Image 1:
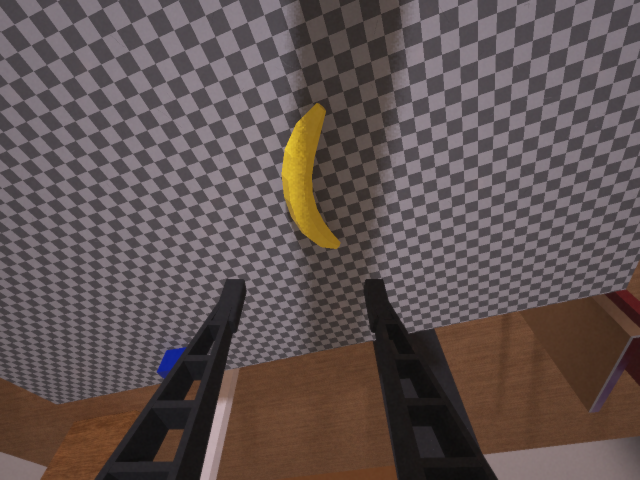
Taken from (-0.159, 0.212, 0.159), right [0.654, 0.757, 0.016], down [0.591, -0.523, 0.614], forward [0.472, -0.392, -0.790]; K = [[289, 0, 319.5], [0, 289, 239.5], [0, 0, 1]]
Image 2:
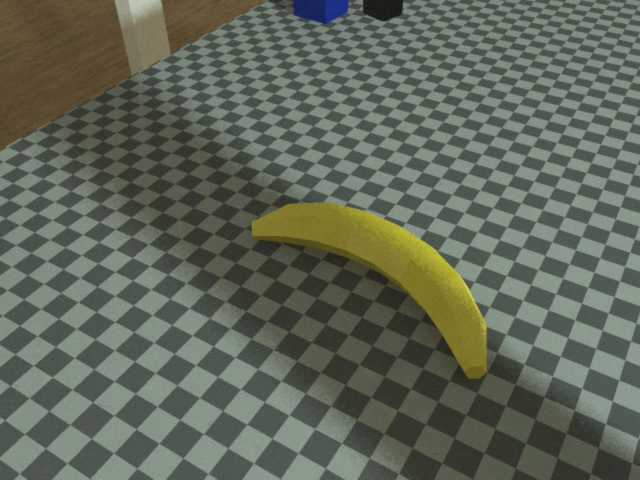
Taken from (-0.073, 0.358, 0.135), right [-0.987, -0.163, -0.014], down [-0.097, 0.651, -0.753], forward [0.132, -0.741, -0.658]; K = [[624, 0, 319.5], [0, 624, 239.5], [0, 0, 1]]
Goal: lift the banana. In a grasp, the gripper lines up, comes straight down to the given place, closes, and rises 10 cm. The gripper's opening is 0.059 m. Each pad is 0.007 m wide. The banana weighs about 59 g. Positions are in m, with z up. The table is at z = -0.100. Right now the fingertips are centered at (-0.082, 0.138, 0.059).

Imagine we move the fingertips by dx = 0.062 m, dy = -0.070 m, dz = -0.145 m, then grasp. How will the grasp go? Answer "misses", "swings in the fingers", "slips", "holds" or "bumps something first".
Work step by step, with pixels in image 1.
Open fingertips: (272, 245) and (326, 246)
Their height above the table: 0.014 m
Way in: a finger hits the banana at (327, 244).
Answer: bumps something first

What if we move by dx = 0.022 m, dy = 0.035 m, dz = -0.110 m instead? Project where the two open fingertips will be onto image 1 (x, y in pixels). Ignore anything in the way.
(323, 176) and (397, 176)

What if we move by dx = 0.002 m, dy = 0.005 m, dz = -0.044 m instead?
(267, 230) and (362, 231)

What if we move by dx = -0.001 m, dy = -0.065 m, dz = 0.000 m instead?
(171, 335) and (273, 334)

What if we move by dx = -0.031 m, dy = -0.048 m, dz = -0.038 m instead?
(167, 249) and (263, 249)
